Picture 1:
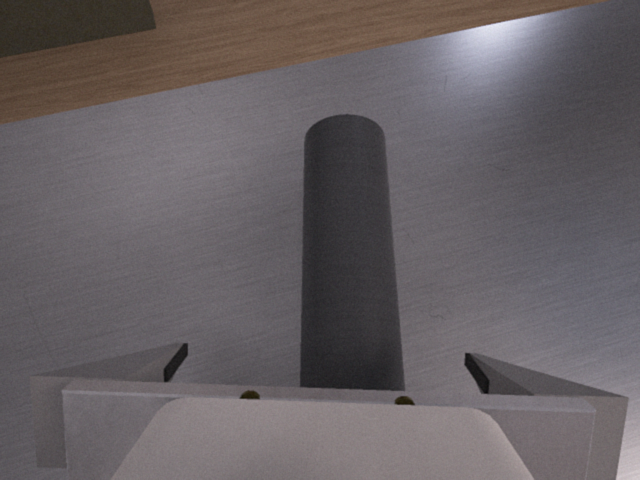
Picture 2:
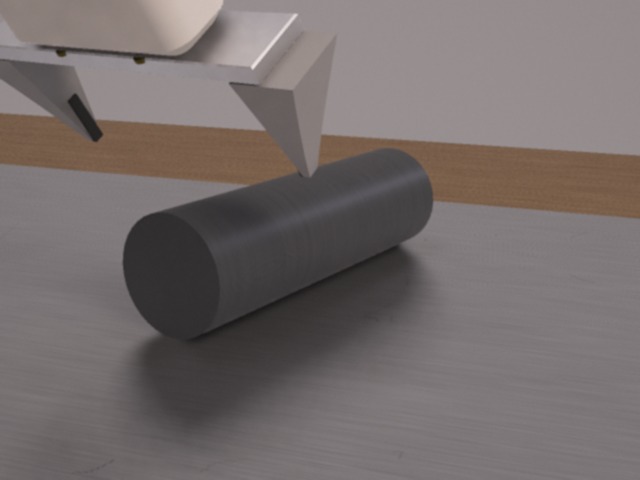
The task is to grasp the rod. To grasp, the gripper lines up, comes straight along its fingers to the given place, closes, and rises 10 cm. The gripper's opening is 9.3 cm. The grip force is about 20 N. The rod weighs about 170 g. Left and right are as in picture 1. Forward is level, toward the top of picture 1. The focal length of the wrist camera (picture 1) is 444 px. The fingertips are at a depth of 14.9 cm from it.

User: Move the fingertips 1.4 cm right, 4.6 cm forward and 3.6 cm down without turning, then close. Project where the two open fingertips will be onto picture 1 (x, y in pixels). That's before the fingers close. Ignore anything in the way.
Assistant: (252, 264) and (456, 271)

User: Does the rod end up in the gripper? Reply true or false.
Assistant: true

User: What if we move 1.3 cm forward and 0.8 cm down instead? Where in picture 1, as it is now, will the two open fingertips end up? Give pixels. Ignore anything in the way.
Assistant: (198, 316) and (452, 325)

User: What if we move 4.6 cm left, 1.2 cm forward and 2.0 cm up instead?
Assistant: (24, 295) and (327, 306)

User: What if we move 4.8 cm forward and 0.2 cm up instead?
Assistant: (202, 220) and (448, 228)

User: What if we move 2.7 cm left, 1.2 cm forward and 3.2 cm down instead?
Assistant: (147, 334) and (372, 342)

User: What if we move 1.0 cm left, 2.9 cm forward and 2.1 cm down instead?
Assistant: (187, 289) and (415, 296)
